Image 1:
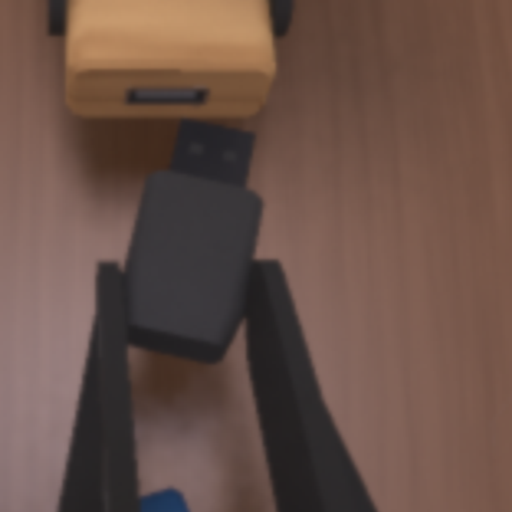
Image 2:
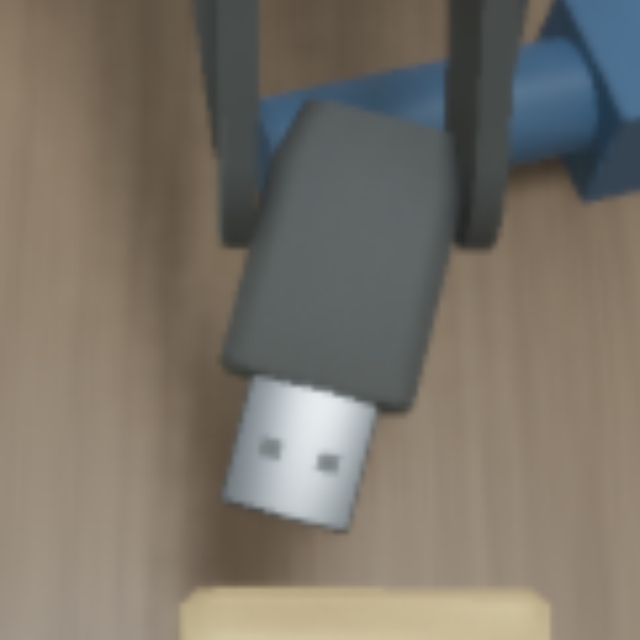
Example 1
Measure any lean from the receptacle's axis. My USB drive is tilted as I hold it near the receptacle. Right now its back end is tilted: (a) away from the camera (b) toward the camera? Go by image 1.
b
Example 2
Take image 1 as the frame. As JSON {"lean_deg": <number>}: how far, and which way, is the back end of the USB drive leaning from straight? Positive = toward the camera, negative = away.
{"lean_deg": 13}
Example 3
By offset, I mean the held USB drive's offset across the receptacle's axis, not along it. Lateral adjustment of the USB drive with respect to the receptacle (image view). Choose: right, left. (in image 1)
Left
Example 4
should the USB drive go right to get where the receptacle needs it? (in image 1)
no
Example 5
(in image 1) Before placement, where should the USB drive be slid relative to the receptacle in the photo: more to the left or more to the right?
It should be slid more to the left.
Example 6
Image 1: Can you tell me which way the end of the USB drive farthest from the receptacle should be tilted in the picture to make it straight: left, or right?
Right
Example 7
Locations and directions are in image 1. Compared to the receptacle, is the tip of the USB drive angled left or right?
Right.
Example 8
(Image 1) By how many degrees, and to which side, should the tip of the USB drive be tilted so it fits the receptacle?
13° to the left
